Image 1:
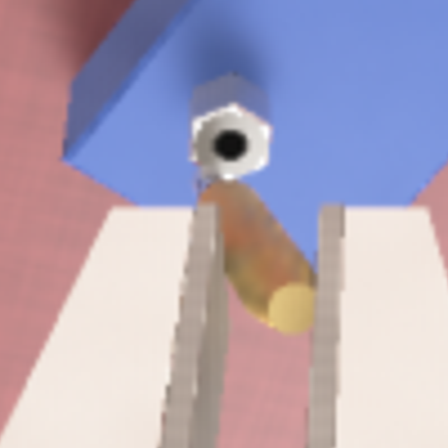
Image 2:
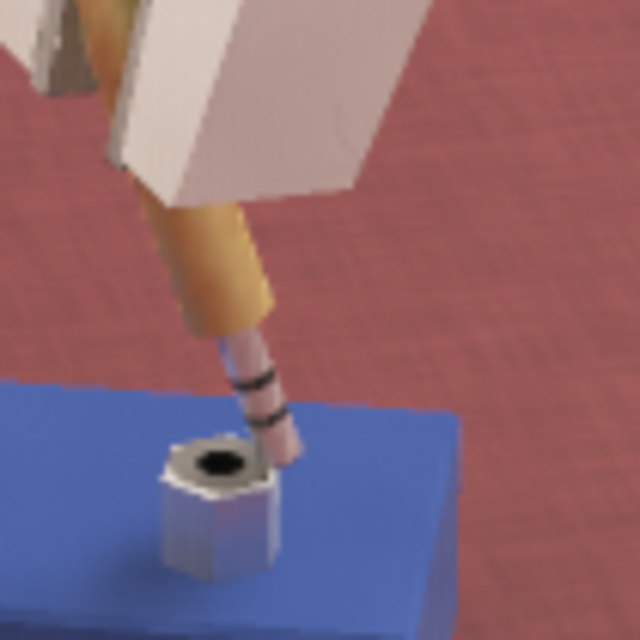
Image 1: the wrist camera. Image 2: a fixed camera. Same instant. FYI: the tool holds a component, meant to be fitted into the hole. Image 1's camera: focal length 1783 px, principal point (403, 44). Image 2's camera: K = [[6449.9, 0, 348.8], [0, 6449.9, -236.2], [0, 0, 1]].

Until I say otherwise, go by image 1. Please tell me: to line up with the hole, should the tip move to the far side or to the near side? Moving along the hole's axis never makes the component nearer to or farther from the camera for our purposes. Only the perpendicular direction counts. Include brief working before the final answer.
Image 1: tip at (205, 180), hole at (230, 145)
Image 2: tip at (283, 461), hole at (220, 463)
Let g be the gap along the axis, d the offset away from image 1's camera, and s the offset to the right in image 1
s ≈ -2.9 mm
In image 1 it looks 3.8 mm out along the axis: 0.49 g + 0.87 d + 0.01 s = 3.8
In image 2 it looks 0.2 mm out along the axis: 0.87 g + 0.25 d + 0.43 s = 0.2
Solving: g = 0.5 mm, d = 4.1 mm
=> Near side

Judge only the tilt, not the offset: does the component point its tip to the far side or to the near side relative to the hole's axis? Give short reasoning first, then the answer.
Tip at (205, 180)
30 mm back along its center line: (257, 256)
If it were straight, that would be at (209, 335)
The difference has a component of 68.5 px to the near side
At about 8.57 px/mm, that's 68.5 / 8.57 = 8.0 mm
Its back end leans asin(8.0 / 30) = 15° that way, so its tip points to the far side
=> Far side

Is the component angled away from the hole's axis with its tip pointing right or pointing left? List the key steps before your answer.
Tip at (205, 180)
30 mm back along its center line: (257, 256)
If it were straight, that would be at (209, 335)
The difference has a component of 51.3 px right
At about 10.32 px/mm, that's 51.3 / 10.32 = 5.0 mm
Its back end leans asin(5.0 / 30) = 10° that way, so its tip points left
=> Left

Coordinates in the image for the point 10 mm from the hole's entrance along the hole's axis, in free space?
(232, 190)

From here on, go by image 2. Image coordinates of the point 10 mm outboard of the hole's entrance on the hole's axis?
(221, 354)

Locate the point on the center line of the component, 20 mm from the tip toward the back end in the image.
(206, 249)

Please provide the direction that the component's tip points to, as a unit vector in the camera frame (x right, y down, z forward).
[0.30, 0.87, 0.38]

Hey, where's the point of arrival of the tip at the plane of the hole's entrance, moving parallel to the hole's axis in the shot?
(283, 466)

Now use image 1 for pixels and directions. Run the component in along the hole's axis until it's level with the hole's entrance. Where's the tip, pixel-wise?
(205, 177)

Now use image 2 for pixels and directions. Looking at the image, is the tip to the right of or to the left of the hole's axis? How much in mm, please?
5.0 mm right

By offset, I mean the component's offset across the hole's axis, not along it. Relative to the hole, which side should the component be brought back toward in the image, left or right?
Left
